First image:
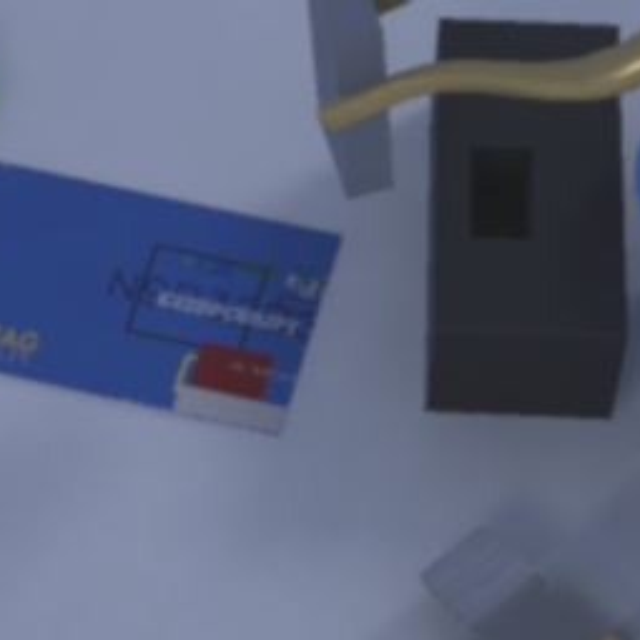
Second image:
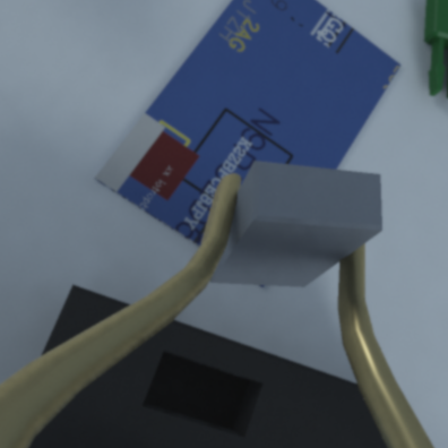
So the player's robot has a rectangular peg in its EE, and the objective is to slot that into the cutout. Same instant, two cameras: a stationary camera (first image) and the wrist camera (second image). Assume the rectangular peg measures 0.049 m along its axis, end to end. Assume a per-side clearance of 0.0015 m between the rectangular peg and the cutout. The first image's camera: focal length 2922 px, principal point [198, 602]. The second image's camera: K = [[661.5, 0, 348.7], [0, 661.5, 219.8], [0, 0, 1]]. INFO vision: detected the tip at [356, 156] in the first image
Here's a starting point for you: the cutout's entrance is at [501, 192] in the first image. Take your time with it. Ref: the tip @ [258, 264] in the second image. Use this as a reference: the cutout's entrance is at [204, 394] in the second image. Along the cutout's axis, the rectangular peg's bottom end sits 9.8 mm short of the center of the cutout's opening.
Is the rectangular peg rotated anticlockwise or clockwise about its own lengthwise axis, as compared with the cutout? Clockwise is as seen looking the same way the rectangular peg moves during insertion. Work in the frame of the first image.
Anticlockwise
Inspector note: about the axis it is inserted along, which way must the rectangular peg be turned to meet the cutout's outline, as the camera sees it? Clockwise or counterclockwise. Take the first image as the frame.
clockwise
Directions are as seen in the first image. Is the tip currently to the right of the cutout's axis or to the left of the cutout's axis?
Left
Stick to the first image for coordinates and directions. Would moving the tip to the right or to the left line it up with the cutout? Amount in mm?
Right, 30.1 mm
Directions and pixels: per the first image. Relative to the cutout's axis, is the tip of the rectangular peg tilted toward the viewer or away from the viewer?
Away
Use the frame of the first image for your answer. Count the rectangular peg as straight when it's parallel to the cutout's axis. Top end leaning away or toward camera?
toward
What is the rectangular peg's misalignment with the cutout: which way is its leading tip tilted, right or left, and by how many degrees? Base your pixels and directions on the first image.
Right, 5 degrees
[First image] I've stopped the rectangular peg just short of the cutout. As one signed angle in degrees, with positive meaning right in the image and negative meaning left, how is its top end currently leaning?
-5°
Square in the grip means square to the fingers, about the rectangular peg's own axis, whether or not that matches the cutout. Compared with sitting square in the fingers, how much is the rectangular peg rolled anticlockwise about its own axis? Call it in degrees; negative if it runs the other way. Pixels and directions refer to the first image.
+17
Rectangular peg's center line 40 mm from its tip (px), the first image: [346, 27]
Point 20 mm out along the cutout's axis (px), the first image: [510, 128]
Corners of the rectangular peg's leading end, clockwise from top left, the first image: [323, 124], [362, 114], [389, 188], [349, 198]
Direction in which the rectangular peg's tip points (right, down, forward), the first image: [0.10, 0.48, 0.87]
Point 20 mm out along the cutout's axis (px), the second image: [219, 400]
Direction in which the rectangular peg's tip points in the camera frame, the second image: [-0.32, 0.28, 0.90]
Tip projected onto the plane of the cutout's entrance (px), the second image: [249, 269]
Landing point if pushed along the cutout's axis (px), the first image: [354, 187]
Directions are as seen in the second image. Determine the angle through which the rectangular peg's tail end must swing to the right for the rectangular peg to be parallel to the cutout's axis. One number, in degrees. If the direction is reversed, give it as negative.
+1
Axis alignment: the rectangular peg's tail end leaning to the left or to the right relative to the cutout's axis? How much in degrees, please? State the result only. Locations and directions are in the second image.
Left, 1°
